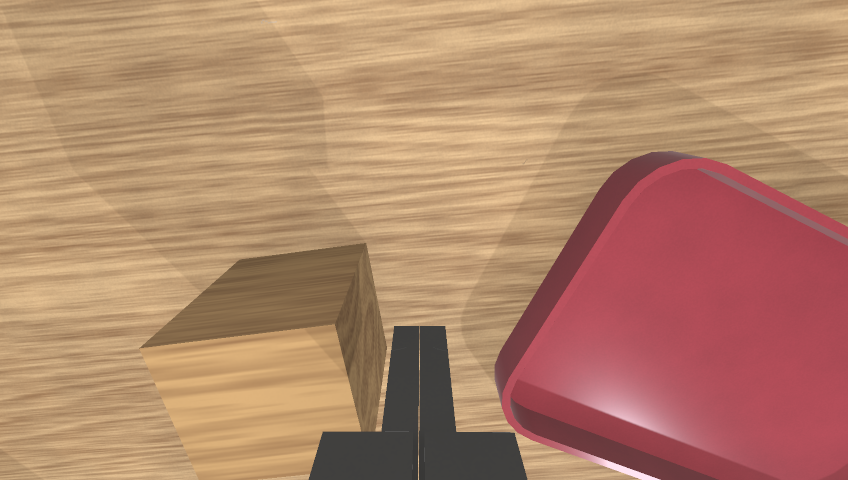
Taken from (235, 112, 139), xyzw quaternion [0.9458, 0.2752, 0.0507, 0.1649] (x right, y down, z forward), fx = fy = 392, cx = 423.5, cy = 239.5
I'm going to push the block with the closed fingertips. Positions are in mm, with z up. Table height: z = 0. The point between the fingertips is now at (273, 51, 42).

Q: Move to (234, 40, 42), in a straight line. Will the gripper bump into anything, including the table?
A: Yes.

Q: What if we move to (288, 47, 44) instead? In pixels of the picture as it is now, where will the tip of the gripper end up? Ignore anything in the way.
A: (454, 394)

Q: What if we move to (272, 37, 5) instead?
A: (400, 322)

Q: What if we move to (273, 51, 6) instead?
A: (420, 299)
